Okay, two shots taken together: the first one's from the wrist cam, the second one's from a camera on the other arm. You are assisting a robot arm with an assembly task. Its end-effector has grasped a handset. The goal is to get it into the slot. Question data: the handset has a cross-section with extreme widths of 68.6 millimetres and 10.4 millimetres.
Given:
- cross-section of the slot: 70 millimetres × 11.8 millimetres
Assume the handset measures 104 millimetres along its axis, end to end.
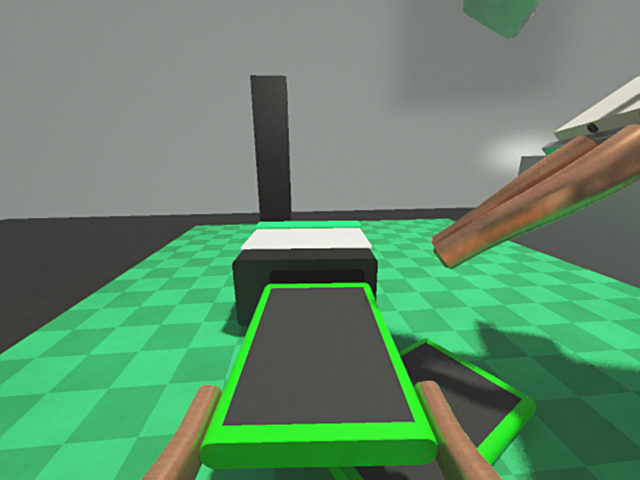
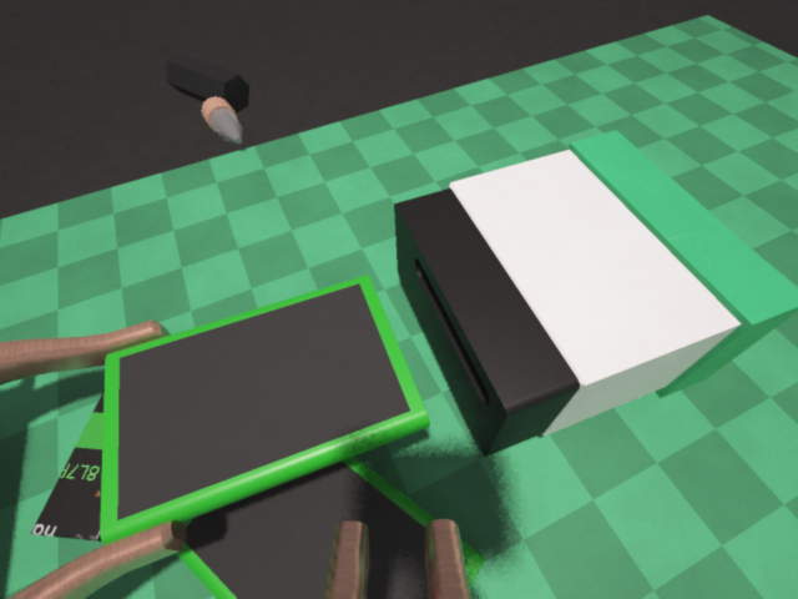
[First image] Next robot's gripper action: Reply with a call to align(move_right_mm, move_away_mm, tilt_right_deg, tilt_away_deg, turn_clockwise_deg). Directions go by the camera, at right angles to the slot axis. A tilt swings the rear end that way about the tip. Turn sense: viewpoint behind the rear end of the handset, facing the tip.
align(0.0, 0.0, 0, 0, 0)
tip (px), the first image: (317,291)
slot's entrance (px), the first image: (317,277)
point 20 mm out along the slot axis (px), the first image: (317,289)
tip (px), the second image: (395,343)
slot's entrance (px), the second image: (447,325)
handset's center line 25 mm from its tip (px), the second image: (333,364)
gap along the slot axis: 21.9 mm
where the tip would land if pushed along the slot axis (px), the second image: (447,325)
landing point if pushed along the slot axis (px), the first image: (317,277)

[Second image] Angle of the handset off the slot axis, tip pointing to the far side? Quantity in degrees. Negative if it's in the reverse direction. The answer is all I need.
0

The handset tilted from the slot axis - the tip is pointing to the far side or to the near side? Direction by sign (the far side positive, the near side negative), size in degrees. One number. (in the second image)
0
